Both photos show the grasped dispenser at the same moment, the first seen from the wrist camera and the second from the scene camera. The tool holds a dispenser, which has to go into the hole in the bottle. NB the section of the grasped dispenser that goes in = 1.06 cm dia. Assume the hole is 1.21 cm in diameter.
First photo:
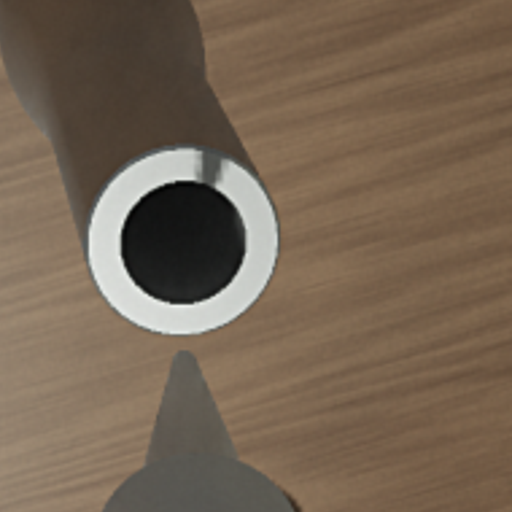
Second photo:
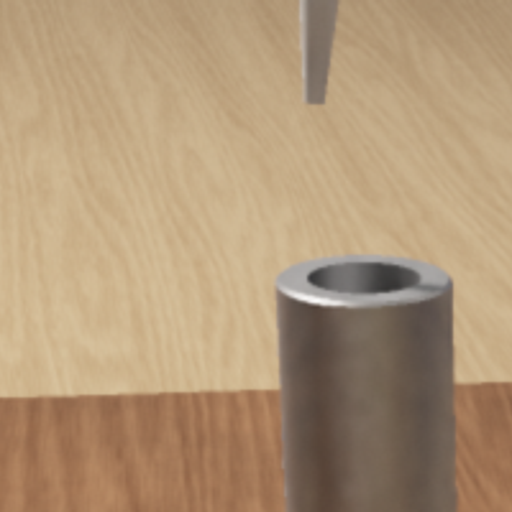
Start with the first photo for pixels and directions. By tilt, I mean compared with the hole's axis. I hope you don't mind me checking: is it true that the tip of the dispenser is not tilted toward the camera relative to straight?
Yes

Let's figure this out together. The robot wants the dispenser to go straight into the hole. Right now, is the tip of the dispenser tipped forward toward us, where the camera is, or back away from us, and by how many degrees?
Back away from us, 5 degrees.

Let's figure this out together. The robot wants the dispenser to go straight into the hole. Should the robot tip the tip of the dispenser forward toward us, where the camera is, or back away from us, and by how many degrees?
Forward toward us, 5 degrees.

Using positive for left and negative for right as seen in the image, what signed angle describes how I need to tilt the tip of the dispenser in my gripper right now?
4°

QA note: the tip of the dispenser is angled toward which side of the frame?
Right

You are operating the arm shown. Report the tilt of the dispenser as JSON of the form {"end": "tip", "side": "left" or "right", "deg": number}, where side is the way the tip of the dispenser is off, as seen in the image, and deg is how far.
{"end": "tip", "side": "right", "deg": 4}

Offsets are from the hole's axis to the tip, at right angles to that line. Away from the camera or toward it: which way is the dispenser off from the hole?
away

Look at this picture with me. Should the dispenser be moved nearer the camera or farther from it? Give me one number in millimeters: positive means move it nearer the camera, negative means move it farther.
+4 mm

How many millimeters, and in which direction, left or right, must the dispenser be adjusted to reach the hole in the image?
4 mm, right

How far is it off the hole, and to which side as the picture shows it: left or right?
4 mm to the left
